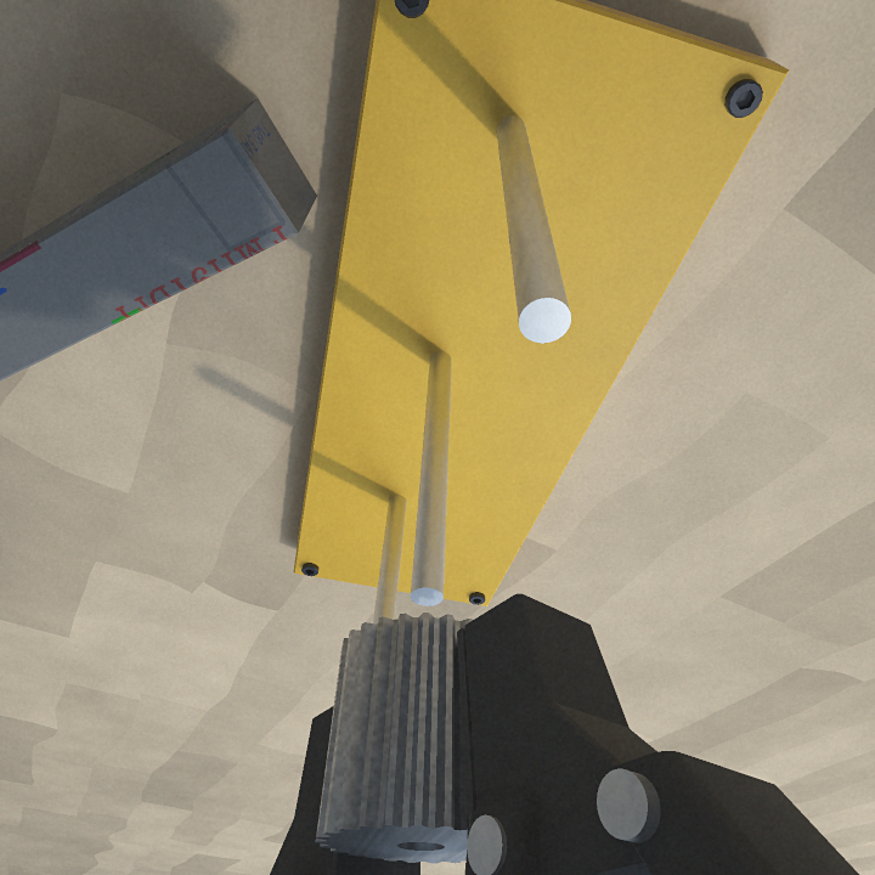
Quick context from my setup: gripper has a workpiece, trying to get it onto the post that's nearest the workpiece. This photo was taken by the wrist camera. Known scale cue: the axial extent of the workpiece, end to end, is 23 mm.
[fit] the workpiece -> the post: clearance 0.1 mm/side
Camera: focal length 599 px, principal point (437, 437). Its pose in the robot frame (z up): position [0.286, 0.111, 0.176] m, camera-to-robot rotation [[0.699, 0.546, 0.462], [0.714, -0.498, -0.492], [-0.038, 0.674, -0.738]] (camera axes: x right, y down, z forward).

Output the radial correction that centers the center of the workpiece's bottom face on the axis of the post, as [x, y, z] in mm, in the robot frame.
[2.0, -3.0, 0.0]
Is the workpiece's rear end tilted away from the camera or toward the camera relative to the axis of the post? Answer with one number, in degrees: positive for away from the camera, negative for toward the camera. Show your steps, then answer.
Leading end at (427, 652)
20 mm back along its center line: (421, 819)
If it were straight, that would be at (418, 815)
The difference has a component of 4.4 px away from the camera
At about 2.67 px/mm, that's 4.4 / 2.67 = 1.6 mm
Its rear end leans asin(1.6 / 20) = 5° that way, so its leading end points toward the camera
So: +5
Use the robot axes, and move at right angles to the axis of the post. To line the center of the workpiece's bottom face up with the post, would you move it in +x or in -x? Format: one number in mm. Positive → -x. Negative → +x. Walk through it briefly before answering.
Move right ≈ -0.6 mm, along [0.73, 0.68, 0.00]
Move away from the camera ≈ 3.6 mm, along [0.68, -0.73, 0.00]
x: -0.6 × 0.73 + 3.6 × 0.68 = 2.0 mm
So: -2.0
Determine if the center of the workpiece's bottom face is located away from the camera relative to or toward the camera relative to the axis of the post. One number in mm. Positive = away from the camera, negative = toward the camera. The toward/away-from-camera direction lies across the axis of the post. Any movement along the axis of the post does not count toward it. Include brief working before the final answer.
Leading end at (427, 652), post at (426, 597)
Gap along the axis ≈ 11.2 mm
Pushed straight on, it lands at (431, 584)
Its miss has a component of 13.0 px toward the camera
Scale that way ≈ 3.64 px/mm
Offset = 13.0 / 3.64 = 3.6 mm
So: -3.6
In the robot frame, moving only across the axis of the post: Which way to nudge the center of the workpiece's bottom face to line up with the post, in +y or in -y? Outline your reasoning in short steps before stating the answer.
Move right ≈ -0.6 mm, along [0.73, 0.68, 0.00]
Move away from the camera ≈ 3.6 mm, along [0.68, -0.73, 0.00]
y: -0.6 × 0.68 + 3.6 × -0.73 = -3.0 mm
So: -y
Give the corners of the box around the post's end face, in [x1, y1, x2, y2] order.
[410, 587, 443, 606]
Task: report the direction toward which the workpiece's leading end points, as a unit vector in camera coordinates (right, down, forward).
[0.02, -0.73, 0.68]
